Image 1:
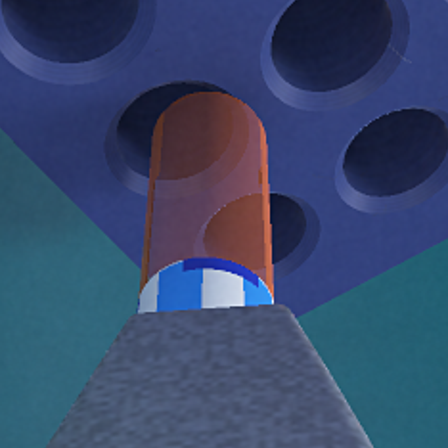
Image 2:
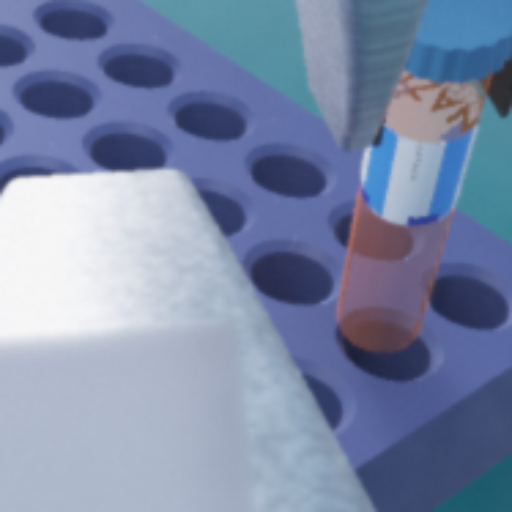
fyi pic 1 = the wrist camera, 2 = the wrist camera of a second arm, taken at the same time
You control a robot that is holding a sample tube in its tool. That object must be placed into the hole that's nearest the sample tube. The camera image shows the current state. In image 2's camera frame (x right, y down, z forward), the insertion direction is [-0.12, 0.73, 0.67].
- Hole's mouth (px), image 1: (177, 142)
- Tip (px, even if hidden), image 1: (209, 141)
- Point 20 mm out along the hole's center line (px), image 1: (209, 253)
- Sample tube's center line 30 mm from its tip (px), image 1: (206, 282)
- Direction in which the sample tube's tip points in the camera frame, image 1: [-0.02, -0.74, 0.67]
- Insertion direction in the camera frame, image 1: [-0.23, -0.83, 0.50]
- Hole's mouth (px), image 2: (389, 343)
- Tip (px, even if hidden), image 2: (378, 320)
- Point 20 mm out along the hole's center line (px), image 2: (419, 253)
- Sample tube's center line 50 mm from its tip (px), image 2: (424, 120)
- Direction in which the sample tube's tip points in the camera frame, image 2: [0.03, 0.55, 0.84]
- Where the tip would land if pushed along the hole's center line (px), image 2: (375, 328)
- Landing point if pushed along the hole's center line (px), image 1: (206, 130)
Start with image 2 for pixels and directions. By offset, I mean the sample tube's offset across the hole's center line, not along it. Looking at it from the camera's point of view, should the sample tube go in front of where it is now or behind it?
front
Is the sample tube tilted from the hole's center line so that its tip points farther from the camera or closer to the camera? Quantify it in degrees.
Farther, 16 degrees
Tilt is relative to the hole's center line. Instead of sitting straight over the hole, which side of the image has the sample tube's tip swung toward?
Right
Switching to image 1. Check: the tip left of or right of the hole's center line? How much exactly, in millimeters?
Right, 4 mm
